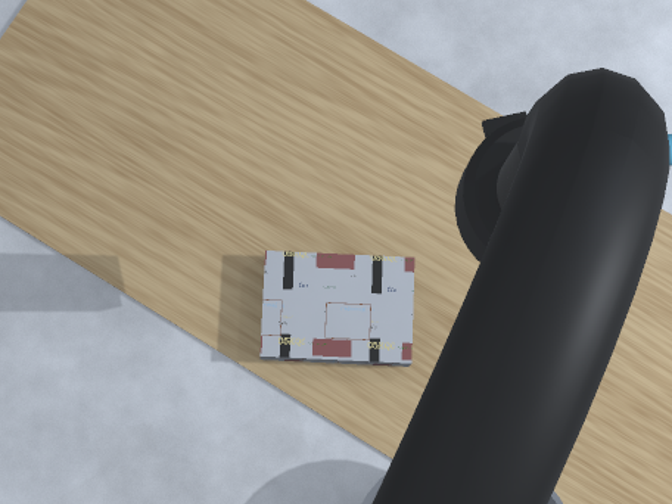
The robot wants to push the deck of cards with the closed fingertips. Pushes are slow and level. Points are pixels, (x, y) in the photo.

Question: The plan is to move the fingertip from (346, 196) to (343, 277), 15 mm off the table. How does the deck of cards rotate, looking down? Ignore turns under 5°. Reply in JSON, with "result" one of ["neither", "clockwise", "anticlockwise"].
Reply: {"result": "neither"}
